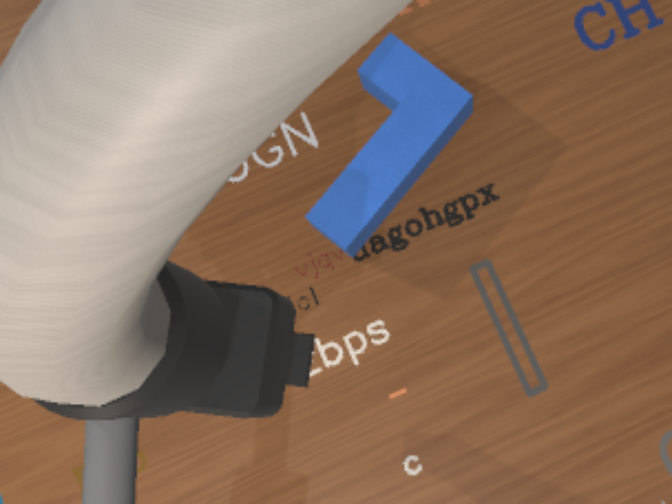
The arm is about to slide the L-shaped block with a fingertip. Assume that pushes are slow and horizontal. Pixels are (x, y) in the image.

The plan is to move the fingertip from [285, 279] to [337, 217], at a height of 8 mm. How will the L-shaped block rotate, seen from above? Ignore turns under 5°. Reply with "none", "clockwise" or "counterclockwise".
none
